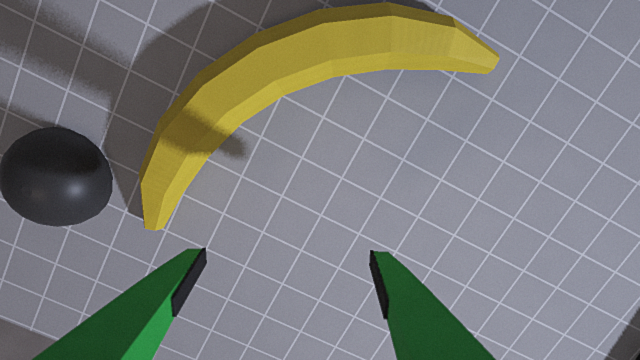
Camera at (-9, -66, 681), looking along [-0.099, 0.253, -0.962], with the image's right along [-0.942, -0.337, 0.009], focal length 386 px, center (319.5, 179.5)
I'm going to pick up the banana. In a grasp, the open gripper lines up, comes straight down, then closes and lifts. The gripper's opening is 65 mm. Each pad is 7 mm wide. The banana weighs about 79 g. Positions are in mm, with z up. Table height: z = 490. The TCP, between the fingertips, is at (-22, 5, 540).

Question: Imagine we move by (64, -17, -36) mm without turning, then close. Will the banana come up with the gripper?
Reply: No.

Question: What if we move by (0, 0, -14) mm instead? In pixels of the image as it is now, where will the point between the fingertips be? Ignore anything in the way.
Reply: (290, 241)

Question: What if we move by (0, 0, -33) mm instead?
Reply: (293, 224)

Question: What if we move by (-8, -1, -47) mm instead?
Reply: (310, 216)

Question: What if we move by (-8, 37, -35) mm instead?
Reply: (285, 290)

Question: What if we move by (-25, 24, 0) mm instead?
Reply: (327, 323)

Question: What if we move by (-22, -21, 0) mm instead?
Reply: (358, 227)
